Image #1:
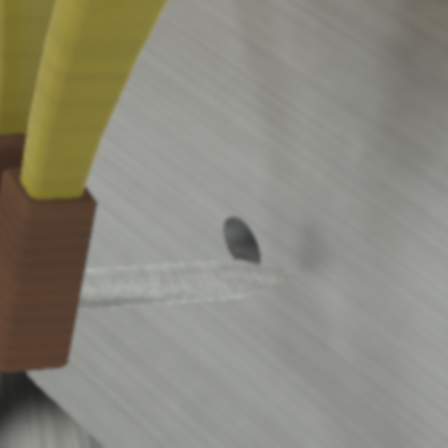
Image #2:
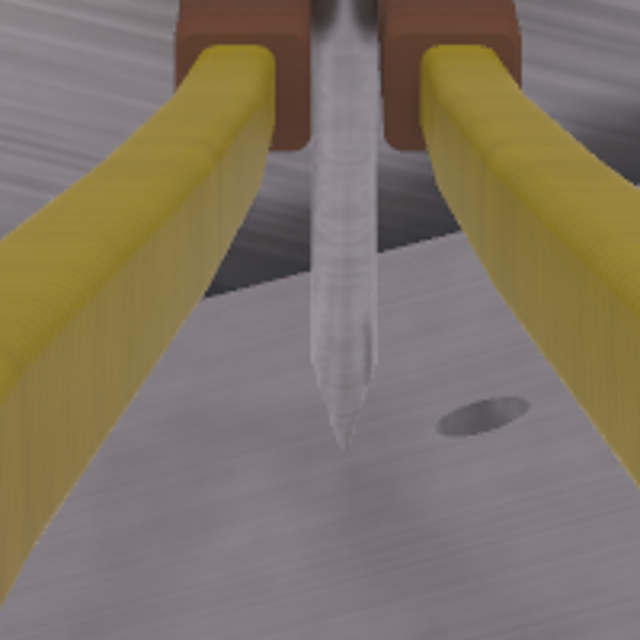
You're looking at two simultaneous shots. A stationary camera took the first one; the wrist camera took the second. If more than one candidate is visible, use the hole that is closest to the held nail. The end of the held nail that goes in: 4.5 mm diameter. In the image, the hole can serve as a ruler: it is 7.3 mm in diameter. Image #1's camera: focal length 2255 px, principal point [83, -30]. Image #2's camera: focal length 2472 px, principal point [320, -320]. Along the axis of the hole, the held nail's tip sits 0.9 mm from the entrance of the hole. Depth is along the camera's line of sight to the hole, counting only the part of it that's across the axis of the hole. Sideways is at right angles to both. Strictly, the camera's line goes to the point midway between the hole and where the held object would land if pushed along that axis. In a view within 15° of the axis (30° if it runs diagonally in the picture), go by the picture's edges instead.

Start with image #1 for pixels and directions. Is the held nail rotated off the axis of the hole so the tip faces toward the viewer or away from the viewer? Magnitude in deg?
Toward, 2 deg
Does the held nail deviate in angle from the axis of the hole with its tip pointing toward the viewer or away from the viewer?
Toward
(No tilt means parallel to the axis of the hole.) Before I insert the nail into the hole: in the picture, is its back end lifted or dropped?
Lifted
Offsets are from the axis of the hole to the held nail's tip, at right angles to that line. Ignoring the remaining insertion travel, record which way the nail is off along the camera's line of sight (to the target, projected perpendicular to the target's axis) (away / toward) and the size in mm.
Toward, 8.5 mm
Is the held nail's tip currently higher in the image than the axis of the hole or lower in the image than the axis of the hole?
Lower
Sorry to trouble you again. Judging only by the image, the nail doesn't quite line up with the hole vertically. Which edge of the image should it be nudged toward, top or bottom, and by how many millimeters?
Top, 5.9 mm
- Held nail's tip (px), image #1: [289, 275]
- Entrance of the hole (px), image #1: [241, 243]
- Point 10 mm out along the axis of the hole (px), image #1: [177, 275]
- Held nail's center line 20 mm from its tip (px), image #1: [135, 285]
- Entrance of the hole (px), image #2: [481, 416]
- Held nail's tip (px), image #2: [343, 447]
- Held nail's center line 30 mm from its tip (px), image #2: [344, 64]
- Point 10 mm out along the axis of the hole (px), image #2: [446, 286]
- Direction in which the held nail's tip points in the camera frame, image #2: [0.00, 0.97, 0.24]
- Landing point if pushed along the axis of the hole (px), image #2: [347, 459]
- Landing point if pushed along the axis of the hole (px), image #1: [295, 272]
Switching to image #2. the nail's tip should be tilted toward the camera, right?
yes
